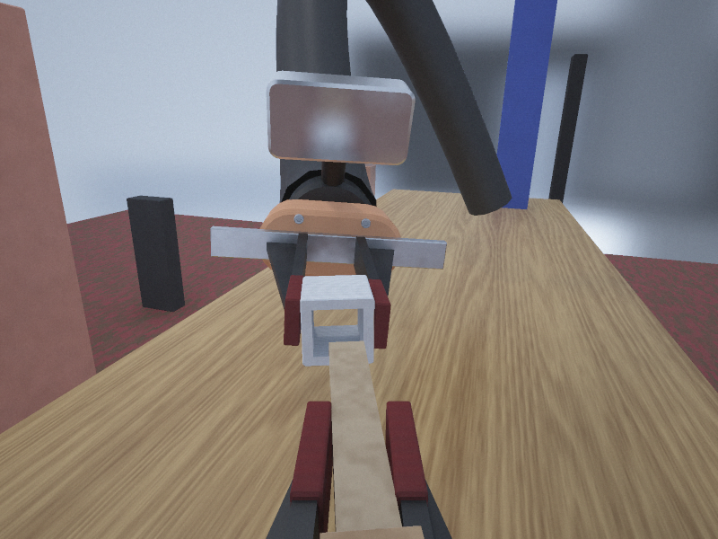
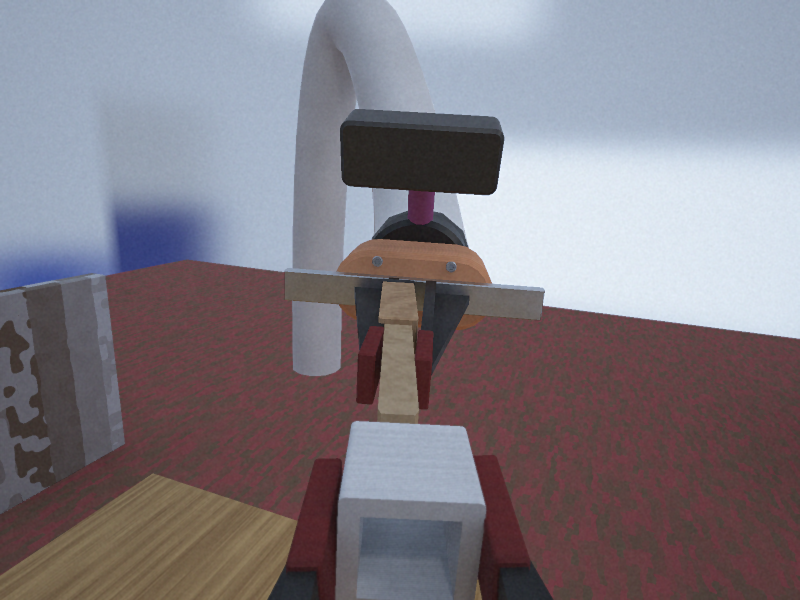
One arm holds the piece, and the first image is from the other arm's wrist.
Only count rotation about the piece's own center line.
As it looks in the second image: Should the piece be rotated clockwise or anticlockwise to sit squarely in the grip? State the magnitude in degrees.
Anticlockwise, 5°
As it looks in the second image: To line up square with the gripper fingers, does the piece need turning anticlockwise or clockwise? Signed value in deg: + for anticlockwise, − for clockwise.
5
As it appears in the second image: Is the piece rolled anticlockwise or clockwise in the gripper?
Clockwise
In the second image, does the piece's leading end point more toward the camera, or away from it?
Away
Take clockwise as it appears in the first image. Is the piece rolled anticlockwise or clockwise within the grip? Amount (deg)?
Anticlockwise, 5°
